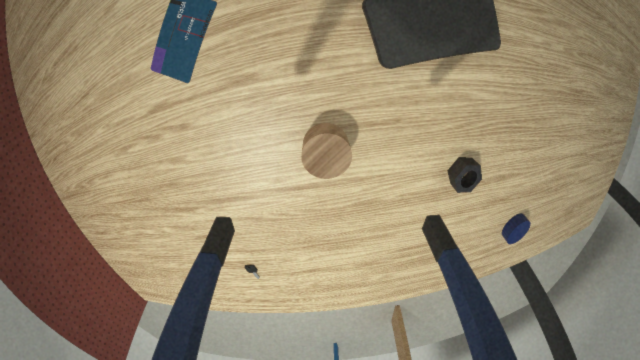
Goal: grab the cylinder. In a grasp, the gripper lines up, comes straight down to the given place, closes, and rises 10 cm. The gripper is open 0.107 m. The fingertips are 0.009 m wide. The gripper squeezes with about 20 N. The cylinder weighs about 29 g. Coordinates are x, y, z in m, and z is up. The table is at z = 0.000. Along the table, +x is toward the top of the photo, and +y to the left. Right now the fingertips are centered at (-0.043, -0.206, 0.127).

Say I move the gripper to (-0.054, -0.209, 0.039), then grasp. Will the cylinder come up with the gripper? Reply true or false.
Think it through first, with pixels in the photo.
Open fingertips: (267, 163) and (387, 164)
Their height above the table: 0.039 m
Way in: clear.
Between the pads: nothing. They close 0.011 m short of it.
Answer: false

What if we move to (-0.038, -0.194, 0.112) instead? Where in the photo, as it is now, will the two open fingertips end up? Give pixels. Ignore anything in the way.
(221, 199) and (399, 199)

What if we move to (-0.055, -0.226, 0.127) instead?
(272, 240) and (445, 234)

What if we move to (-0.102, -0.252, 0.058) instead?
(316, 219) and (424, 215)

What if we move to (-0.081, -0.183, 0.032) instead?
(246, 184) and (355, 184)

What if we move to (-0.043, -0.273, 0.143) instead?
(361, 246) and (515, 229)

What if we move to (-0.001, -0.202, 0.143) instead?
(193, 175) and (453, 175)

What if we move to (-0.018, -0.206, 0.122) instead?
(225, 182) and (431, 181)

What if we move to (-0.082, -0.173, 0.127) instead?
(205, 262) and (360, 267)
